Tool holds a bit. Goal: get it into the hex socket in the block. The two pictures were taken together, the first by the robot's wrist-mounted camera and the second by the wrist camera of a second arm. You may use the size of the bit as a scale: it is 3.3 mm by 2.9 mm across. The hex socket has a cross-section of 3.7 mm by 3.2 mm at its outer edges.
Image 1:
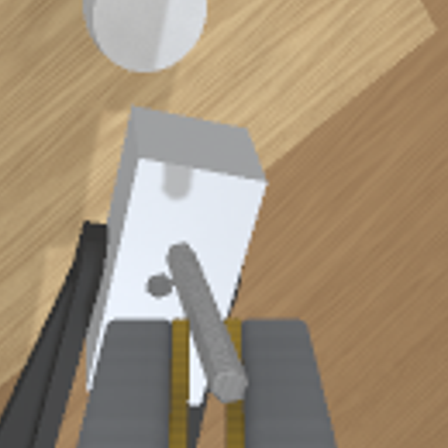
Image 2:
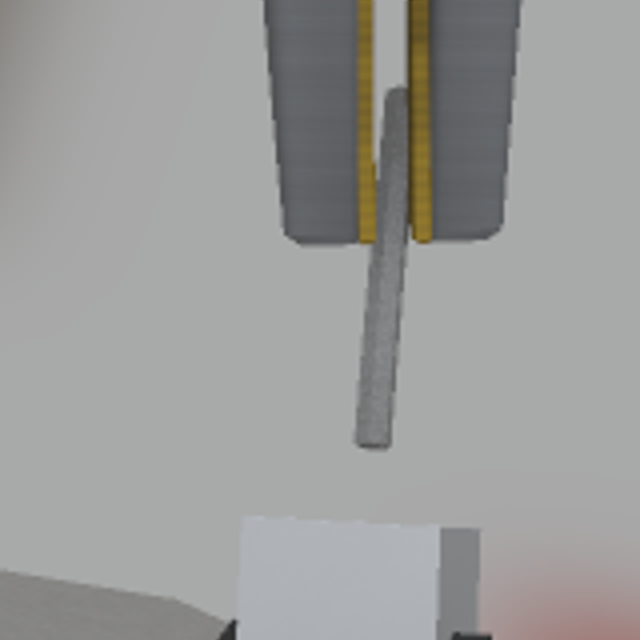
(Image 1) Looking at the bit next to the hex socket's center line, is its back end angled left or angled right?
right
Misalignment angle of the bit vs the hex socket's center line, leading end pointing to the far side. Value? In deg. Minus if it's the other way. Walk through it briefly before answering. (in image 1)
Leading end at x=180, y=254
30 mm back along its center line: x=224, y=372
If it were straight, that would be at x=210, y=418
The difference has a component of 40.5 px to the near side
At about 9.21 px/mm, that's 40.5 / 9.21 = 4.4 mm
Its back end leans asin(4.4 / 30) = 8° that way, so its leading end points to the far side
=> 8
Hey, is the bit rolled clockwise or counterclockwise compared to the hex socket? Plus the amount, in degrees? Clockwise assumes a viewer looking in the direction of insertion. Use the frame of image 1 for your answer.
Hard to tell from this view: somewhere between 33° clockwise and 1° counterclockwise. I'd look again from closer, or from another side.
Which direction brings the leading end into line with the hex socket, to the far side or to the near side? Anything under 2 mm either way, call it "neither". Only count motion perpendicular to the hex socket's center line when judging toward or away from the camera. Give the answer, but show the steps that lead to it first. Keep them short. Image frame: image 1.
Image 1: leading end at x=180, y=254, hex socket at x=159, y=285
Image 2: leading end at x=372, y=446, hex socket at x=353, y=522
Let g be the gap along the axis, d the offset away from image 1's camera, and s the offset to the right in image 1
s ≈ 2.9 mm
In image 1 it looks -3.1 mm out along the axis: 0.51 g + 0.86 d - 0.02 s = -3.1
In image 2 it looks 6.6 mm out along the axis: 1.0 g = 6.6
Solving: g = 6.6 mm, d = -7.5 mm
=> far side
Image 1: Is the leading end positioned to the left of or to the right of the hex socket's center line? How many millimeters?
right, 2.9 mm
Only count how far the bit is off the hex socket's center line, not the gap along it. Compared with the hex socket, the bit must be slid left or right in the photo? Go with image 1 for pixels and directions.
Left
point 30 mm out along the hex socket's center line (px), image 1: x=182, y=441
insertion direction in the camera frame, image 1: [-0.11, -0.58, 0.81]
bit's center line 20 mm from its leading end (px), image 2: x=390, y=227
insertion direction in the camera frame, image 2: [-0.03, 0.98, -0.17]
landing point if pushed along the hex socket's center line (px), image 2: x=368, y=523
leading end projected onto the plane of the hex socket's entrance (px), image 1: x=175, y=227
